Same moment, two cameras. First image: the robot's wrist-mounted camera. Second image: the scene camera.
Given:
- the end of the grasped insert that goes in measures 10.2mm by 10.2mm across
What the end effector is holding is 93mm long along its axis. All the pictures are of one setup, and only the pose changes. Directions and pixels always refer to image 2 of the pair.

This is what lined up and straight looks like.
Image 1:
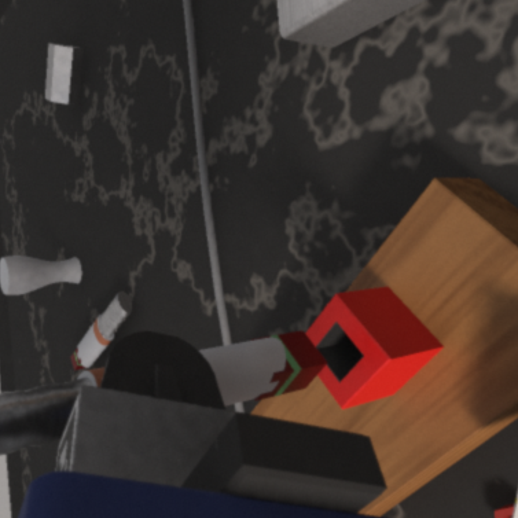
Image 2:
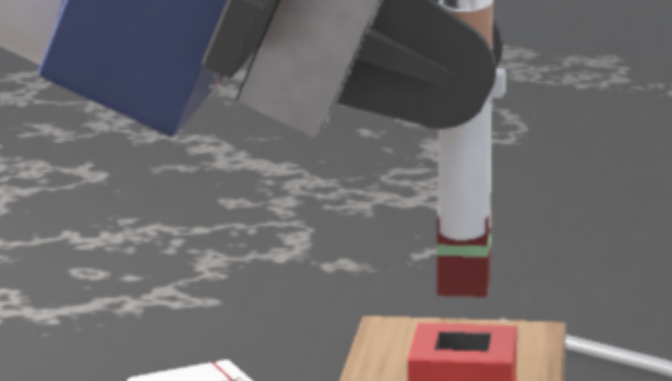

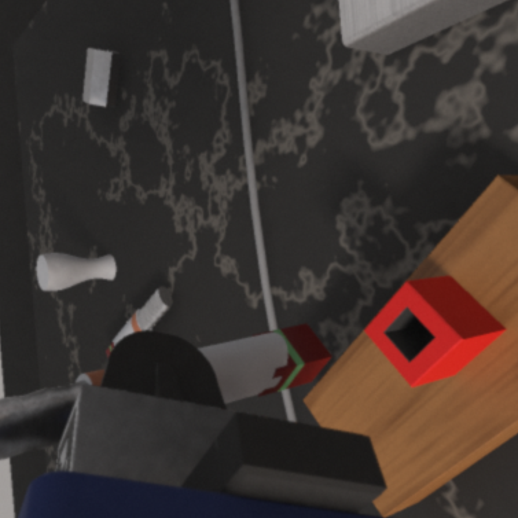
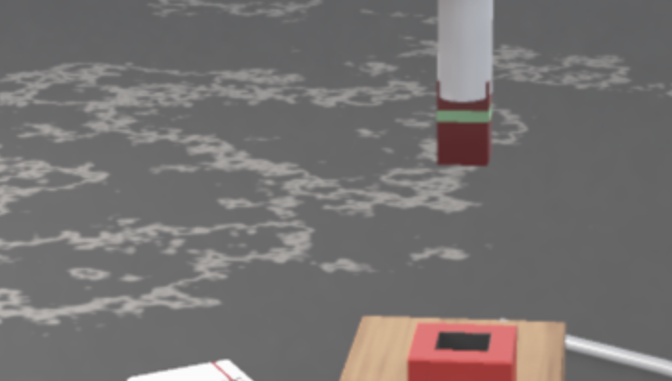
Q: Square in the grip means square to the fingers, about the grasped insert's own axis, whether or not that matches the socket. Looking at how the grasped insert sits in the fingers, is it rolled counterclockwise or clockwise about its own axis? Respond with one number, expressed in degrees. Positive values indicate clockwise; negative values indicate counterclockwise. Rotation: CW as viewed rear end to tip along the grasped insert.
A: 0

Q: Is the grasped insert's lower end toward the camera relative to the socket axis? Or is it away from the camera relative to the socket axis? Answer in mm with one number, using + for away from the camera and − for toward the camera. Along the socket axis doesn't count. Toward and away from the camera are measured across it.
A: -1
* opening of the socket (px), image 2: (463, 341)
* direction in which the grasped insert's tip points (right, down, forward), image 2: [0.01, 0.95, 0.30]

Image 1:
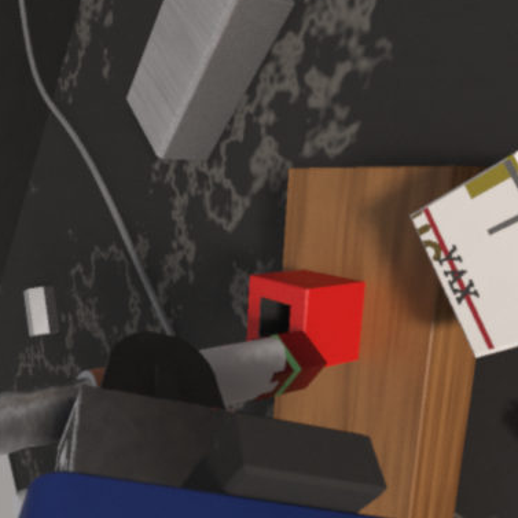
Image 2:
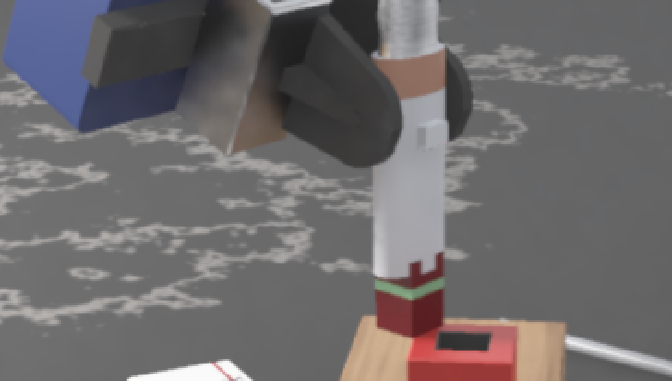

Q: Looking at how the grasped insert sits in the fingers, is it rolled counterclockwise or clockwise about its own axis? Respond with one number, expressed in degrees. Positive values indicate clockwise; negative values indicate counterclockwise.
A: 0

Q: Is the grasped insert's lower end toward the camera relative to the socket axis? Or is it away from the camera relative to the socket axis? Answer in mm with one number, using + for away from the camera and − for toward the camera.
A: +8
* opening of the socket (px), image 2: (463, 341)
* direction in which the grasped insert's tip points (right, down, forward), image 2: [0.01, 0.94, 0.35]

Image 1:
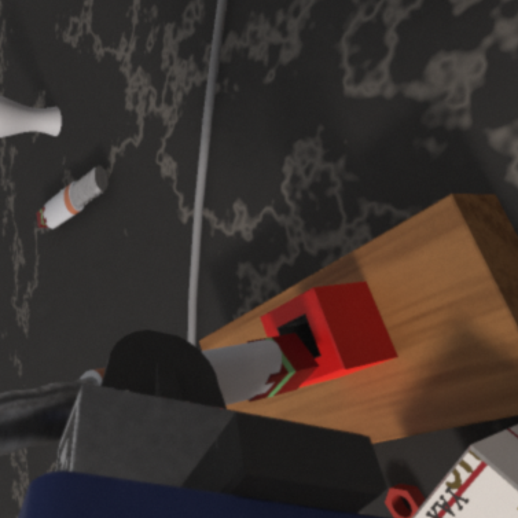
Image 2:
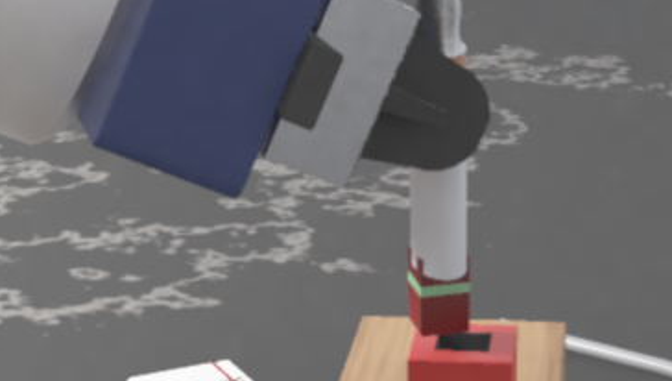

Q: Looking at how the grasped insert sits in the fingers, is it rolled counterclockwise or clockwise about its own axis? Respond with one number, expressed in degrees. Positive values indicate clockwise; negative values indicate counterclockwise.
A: +1

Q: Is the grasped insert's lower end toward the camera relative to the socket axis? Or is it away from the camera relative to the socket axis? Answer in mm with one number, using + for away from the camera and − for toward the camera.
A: 0
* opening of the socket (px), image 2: (463, 341)
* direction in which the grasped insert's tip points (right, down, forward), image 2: [0.02, 0.92, 0.39]

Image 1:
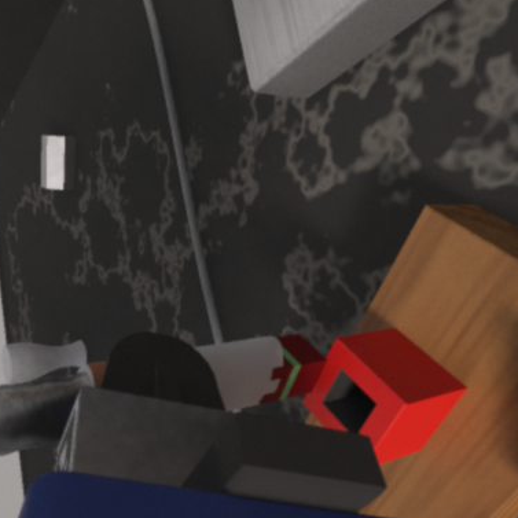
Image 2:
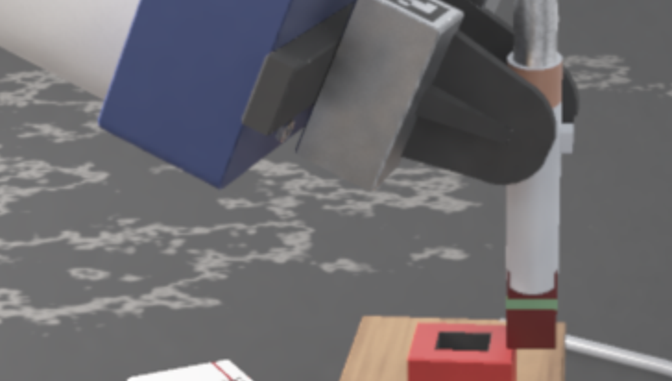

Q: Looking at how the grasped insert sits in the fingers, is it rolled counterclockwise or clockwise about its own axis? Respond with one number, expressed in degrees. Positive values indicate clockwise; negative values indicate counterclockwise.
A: -13

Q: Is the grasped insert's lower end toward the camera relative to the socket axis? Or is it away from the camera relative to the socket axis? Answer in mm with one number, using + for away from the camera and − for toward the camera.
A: -1
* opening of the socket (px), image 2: (463, 341)
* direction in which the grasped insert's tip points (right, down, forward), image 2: [0.02, 0.93, 0.36]

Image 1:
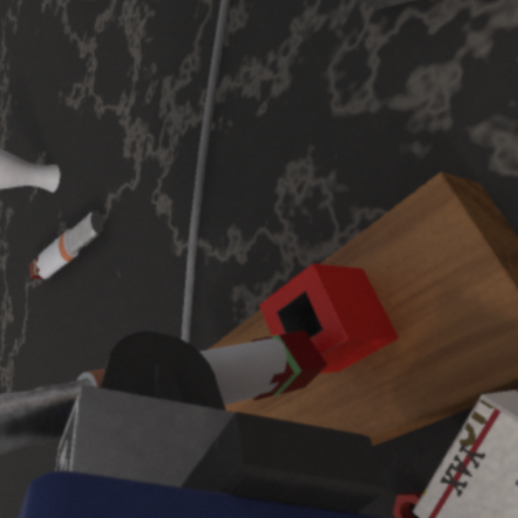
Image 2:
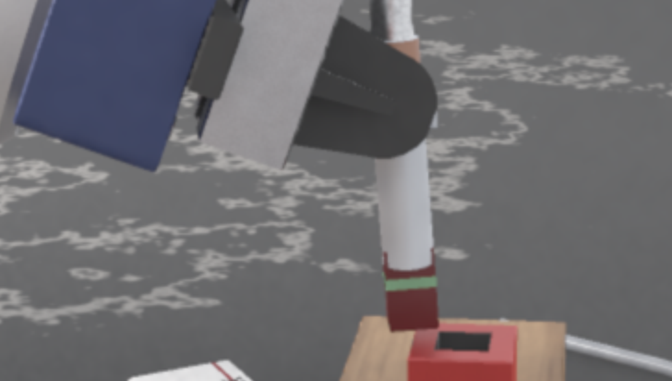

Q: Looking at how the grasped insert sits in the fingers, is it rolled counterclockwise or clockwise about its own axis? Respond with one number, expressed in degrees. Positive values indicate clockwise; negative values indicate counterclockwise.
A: +4

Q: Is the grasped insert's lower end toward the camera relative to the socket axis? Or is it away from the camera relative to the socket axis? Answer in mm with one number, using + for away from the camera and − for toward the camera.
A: +1
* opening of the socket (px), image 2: (463, 341)
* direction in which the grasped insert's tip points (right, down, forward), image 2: [0.08, 0.97, 0.22]
